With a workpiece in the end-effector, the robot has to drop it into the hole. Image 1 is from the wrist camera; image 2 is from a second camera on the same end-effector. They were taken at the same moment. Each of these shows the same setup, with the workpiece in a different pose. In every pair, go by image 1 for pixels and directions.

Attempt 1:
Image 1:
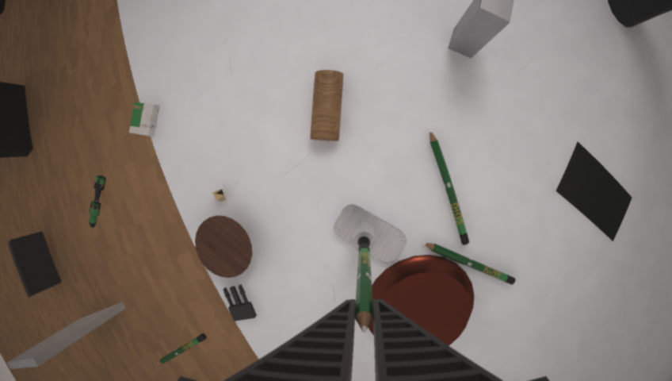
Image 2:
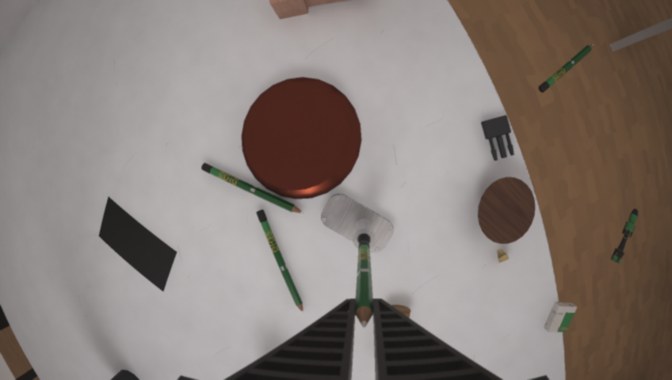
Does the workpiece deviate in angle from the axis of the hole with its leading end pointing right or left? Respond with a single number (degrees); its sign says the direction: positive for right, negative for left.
0

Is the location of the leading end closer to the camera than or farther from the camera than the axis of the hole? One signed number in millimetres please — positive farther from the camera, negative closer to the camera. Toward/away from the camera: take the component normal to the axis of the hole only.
0.0

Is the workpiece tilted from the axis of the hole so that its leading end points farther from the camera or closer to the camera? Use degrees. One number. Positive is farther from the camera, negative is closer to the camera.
0
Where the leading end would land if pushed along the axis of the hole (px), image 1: [363, 242]
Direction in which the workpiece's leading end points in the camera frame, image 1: [0.09, -0.10, 0.99]

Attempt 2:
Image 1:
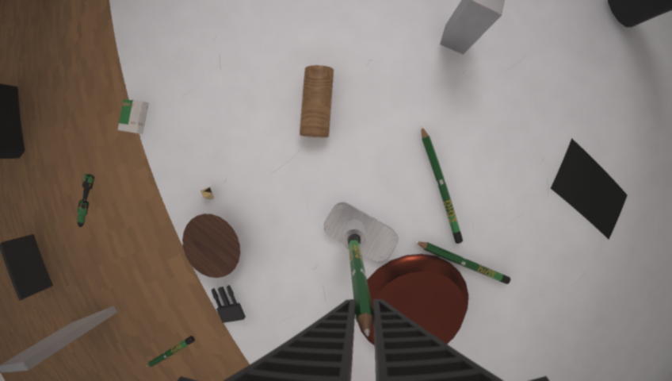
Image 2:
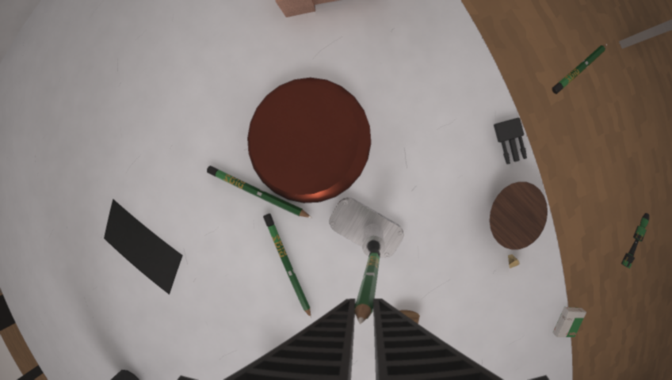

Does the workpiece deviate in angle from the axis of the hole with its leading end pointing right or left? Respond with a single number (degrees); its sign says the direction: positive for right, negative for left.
-3

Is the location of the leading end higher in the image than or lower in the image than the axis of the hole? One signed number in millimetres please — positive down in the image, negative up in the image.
-3.2

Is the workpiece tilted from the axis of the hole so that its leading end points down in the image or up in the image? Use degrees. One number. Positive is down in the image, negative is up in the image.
-5
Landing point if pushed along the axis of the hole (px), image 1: [353, 236]
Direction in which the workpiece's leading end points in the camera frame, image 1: [0.00, -0.18, 0.98]
